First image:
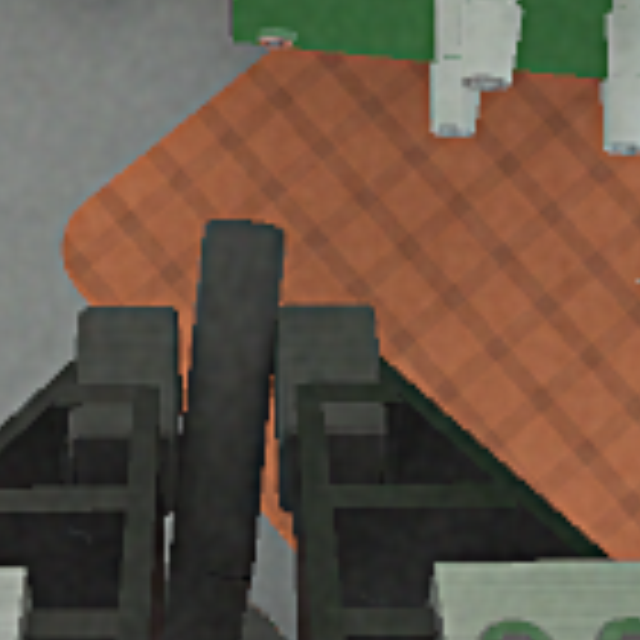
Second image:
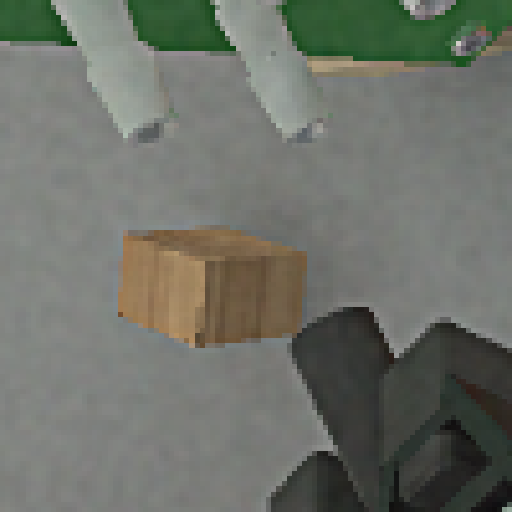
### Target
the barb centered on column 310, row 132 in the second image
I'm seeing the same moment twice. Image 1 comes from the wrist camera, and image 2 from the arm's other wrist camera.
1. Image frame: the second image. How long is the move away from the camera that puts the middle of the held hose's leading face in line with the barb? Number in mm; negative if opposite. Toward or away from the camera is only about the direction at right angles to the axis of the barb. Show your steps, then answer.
The second image: leading end at [328, 328], barb at [310, 132]
The first image: leading end at [245, 226], barb at [452, 132]
Let g be the gap along the axis, d the offset away from the second image's camera, and s the offset to the right in the second image
s ≈ -5.7 mm
In the second image it looks 15.3 mm out along the axis: 0.91 g + 0.41 d + 0.01 s = 15.3
In the first image it looks -18.4 mm across the axis (right is positive): -0.75 d + 0.66 s = -18.4
Solving: g = 8.1 mm, d = 19.5 mm
So: -19.5
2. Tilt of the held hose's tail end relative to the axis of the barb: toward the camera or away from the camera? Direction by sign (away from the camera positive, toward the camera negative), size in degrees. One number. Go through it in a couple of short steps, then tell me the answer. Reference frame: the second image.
Leading end at [328, 328]
10 mm back along its center line: [379, 430]
If it were straight, that would be at [379, 430]
The difference has a component of 0.0 px away from the camera
At about 2.75 px/mm, that's 0.0 / 2.75 = 0.0 mm
Its tail end leans asin(0.0 / 10) = 0° that way
So: 0
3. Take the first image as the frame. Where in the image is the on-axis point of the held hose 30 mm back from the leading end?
[212, 550]
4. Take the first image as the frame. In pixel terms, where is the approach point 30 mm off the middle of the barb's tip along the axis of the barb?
[423, 480]
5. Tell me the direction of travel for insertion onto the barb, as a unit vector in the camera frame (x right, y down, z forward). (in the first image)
[0.10, -0.99, 0.13]
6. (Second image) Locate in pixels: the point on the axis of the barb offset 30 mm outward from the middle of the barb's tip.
[494, 488]
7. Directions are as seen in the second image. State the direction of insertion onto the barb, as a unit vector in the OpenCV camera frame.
[-0.44, -0.86, 0.26]
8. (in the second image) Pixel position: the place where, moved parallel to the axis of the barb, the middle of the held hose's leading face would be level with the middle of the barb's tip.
[288, 248]
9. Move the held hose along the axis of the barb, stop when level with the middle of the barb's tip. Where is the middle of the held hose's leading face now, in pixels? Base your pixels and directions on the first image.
[253, 143]
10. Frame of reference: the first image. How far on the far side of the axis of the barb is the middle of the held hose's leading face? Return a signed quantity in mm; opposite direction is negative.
10.0
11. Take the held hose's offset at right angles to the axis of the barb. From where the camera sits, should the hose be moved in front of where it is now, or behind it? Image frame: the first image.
in front
